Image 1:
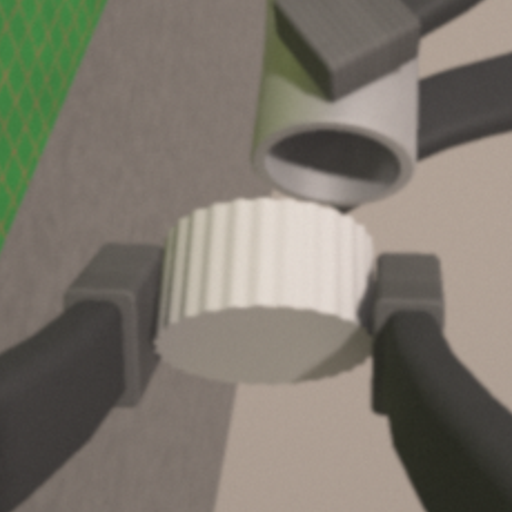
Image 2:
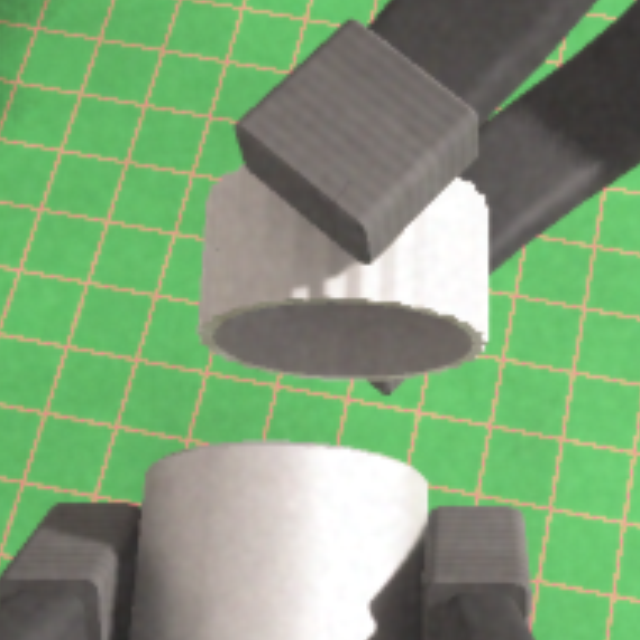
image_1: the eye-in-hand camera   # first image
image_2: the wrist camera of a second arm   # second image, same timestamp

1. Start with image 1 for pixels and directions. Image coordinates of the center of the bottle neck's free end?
(333,167)
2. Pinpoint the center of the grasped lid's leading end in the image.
(270,249)
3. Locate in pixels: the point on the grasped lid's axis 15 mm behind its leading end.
(267,334)
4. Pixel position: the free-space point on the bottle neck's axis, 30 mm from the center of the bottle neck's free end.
(321,321)
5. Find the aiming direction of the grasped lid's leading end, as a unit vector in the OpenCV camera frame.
[-0.04, -0.83, 0.55]
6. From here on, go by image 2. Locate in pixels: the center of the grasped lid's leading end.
(343,343)
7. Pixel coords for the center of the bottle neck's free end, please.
(288,479)
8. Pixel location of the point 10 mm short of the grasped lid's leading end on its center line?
(346,265)
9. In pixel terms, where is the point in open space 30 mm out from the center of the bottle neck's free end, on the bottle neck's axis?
(302,229)
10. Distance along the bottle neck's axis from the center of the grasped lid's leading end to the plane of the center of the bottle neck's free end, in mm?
19.3 mm
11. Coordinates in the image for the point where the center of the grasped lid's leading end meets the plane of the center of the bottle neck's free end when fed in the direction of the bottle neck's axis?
(336,499)
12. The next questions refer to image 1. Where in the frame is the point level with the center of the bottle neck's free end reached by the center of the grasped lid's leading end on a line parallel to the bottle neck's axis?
(281,152)
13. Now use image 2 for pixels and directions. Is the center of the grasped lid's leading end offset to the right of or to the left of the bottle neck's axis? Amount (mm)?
Right, 5.5 mm
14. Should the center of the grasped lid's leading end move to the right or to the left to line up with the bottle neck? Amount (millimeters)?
Left, 5.5 mm
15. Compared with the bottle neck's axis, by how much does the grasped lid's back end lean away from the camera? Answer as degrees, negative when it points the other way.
-4
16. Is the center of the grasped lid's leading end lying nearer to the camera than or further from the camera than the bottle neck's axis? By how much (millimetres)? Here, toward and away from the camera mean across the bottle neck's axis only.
Further, 8.6 mm
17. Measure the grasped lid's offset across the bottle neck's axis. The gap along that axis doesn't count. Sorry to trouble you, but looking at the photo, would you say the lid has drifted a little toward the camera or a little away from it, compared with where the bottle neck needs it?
away
